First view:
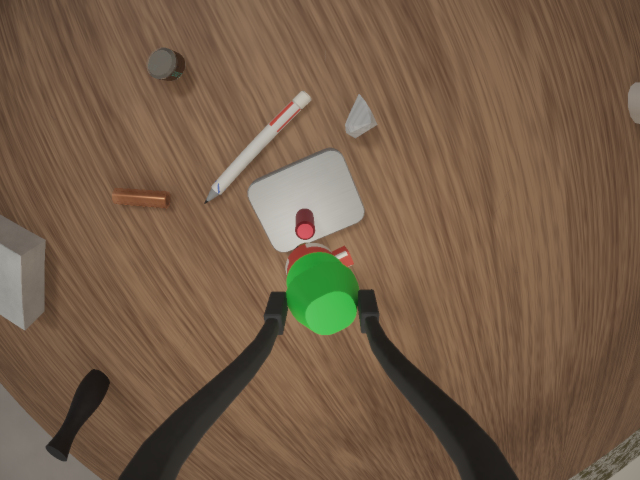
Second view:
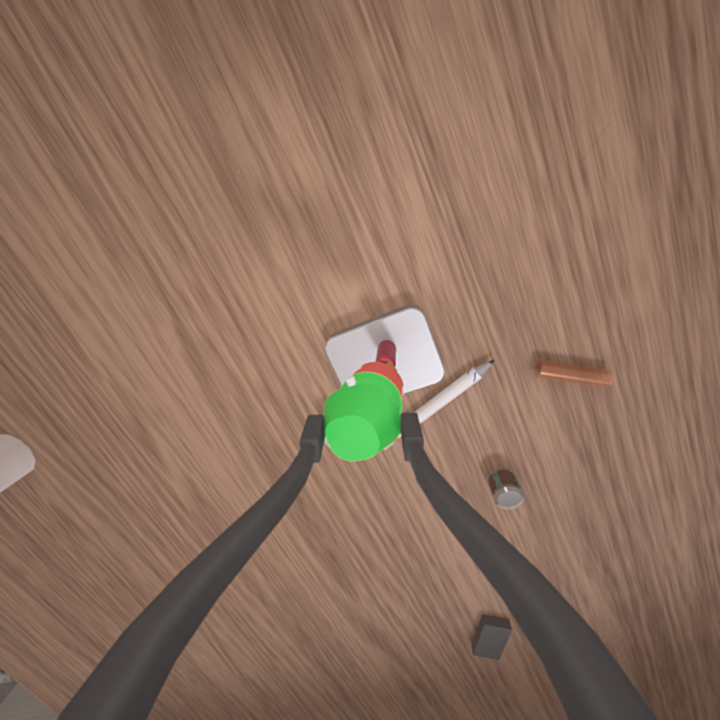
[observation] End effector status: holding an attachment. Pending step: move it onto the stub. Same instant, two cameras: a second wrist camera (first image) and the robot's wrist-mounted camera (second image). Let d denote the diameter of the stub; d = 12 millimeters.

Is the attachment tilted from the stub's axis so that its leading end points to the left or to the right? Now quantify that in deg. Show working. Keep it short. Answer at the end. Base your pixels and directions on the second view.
Leading end at x=382, y=375
50 mm back along its center line: x=356, y=429
If it were straight, that would be at x=376, y=430
The difference has a component of 19.9 px to the left
At about 2.69 px/mm, that's 19.9 / 2.69 = 7.4 mm
Its rear end leans asin(7.4 / 50) = 9° that way, so its leading end points to the right
=> 9° right
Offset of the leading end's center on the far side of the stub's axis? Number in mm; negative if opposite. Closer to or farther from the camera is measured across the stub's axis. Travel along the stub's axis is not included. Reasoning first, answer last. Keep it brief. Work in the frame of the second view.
The second view: leading end at x=382, y=375, stub at x=385, y=365
The first view: leading end at x=306, y=256, stub at x=305, y=231
Let g be the gap along the axis, d the offset away from the second view's camera, and s the offset to the right in the second view
s ≈ -0.7 mm
In the second view it looks 5.0 mm out along the axis: 0.38 g + 0.92 d = 5.0
In the first view it looks 13.2 mm out along the axis: 0.34 g - 0.94 d - 0.09 s = 13.2
Solving: g = 25.1 mm, d = -4.9 mm
=> -4.9
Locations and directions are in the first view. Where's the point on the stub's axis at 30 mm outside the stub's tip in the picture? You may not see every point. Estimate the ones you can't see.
x=306, y=251
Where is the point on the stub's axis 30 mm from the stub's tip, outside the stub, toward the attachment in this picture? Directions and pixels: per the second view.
x=382, y=389
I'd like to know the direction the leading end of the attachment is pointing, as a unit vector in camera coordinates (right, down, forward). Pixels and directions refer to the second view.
[0.25, -0.36, 0.90]
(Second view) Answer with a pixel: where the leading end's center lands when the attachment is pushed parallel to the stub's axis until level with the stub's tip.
x=384, y=357
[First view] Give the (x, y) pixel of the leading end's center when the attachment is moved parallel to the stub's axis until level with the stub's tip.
x=305, y=239
